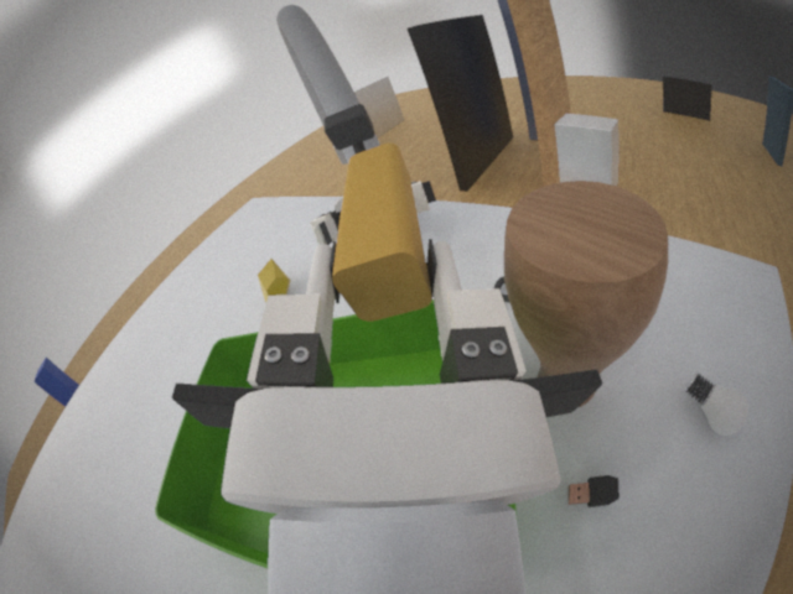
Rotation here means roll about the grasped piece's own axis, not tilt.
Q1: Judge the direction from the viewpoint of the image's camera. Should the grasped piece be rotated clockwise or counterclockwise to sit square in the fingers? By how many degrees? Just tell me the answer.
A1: clockwise, 19.8 degrees
